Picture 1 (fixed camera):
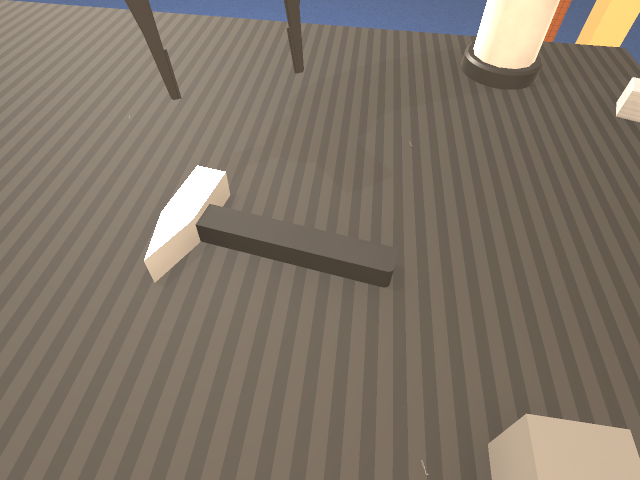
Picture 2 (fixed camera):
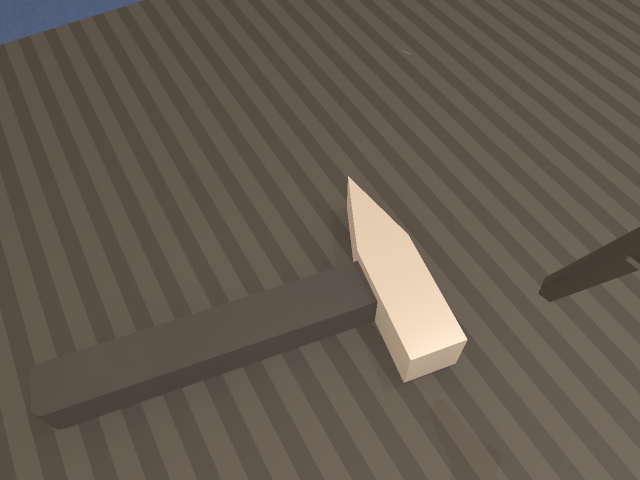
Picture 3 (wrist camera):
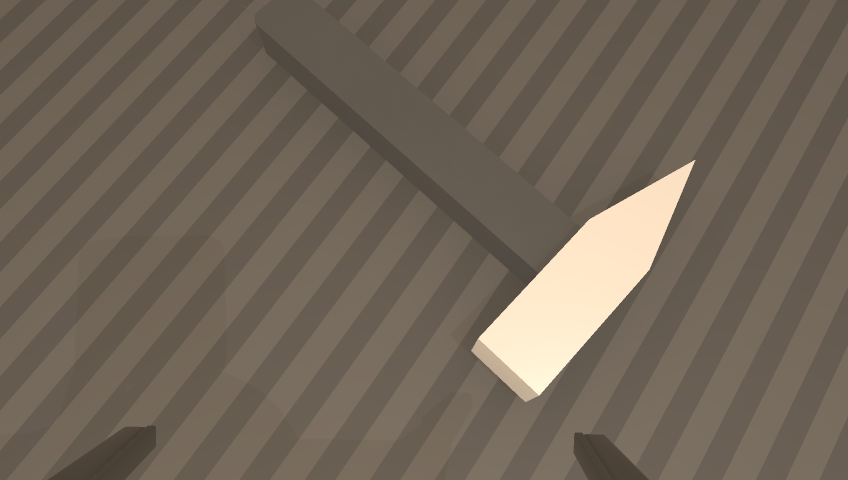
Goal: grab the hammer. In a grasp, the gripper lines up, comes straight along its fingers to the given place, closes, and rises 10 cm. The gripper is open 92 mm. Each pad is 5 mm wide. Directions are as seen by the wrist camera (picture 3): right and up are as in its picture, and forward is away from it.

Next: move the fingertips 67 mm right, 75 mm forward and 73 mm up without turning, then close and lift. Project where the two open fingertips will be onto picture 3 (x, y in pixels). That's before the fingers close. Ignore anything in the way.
[447, 150] and [719, 156]

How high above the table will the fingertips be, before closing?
29 mm

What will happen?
The fingers miss it, and close on air.

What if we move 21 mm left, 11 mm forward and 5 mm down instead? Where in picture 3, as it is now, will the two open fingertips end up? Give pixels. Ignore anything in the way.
[89, 443] and [476, 449]

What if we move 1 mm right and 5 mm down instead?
[161, 459] and [578, 466]
